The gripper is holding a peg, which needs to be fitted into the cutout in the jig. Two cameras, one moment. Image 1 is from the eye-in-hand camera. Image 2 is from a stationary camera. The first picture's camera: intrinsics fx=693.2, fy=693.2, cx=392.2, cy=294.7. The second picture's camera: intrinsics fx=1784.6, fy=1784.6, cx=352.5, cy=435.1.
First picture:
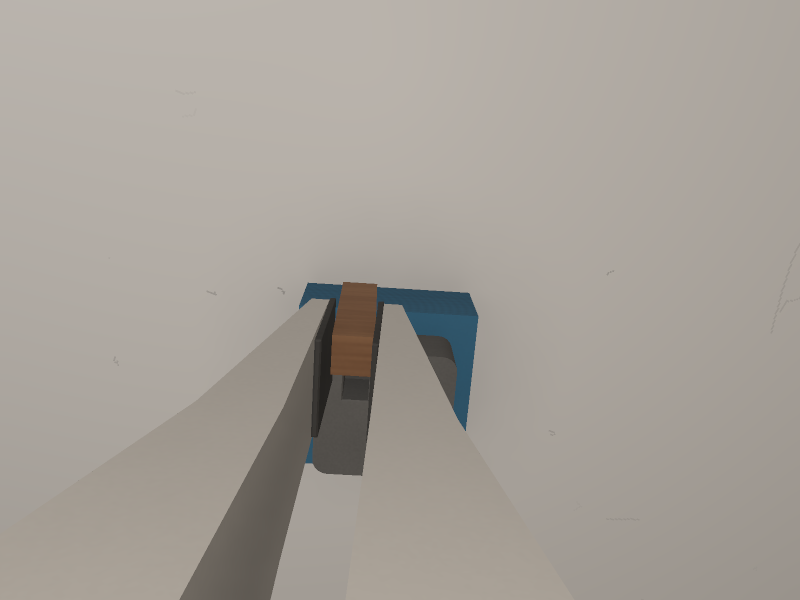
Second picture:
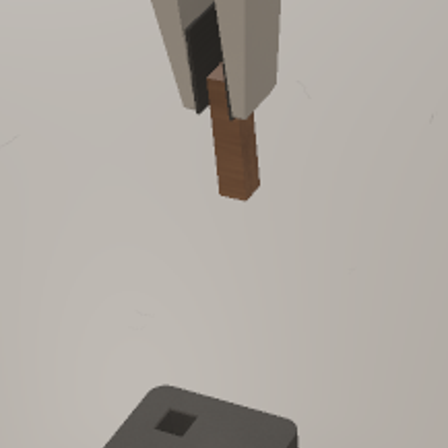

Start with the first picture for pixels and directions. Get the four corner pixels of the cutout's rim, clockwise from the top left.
(343, 376), (369, 377), (367, 401), (342, 399)
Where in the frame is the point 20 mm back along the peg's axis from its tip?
(355, 329)
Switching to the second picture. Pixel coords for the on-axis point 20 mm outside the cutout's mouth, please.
(167, 362)
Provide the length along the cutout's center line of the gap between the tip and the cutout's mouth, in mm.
43.8
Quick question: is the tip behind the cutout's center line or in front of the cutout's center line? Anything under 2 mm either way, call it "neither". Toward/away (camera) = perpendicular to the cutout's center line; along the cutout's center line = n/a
Behind
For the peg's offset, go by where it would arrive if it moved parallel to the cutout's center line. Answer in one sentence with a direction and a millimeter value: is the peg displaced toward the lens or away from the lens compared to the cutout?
It is displaced 35.9 mm away from the lens.
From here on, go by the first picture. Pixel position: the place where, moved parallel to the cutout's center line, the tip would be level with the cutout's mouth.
(364, 253)
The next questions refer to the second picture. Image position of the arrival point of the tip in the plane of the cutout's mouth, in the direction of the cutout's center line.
(253, 324)
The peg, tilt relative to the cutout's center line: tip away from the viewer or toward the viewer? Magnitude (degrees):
0°
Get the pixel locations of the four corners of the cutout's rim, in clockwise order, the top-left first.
(169, 408), (196, 416), (181, 435), (154, 427)
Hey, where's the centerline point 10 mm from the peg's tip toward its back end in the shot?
(236, 157)
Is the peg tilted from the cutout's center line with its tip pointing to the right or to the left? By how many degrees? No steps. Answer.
0°
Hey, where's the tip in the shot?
(239, 190)
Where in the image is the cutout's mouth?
(175, 422)
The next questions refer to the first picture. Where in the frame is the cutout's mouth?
(355, 388)
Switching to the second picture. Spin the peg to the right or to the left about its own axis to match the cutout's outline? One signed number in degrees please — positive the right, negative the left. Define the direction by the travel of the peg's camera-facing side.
0
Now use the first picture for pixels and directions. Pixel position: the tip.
(359, 299)
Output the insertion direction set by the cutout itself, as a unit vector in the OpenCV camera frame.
[-0.01, -0.30, 0.96]
